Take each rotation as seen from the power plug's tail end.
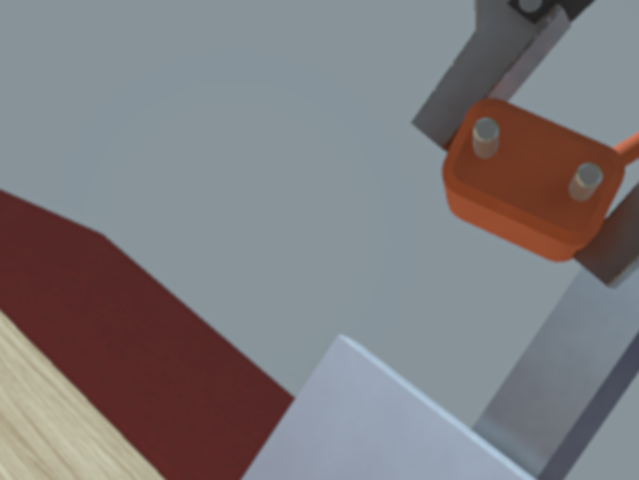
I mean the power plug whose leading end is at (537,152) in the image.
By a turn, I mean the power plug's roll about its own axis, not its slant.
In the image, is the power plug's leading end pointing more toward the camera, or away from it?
Toward

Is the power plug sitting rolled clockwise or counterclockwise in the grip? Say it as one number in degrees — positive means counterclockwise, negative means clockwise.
-16

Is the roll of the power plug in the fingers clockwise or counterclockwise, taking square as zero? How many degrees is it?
Clockwise, 16 degrees
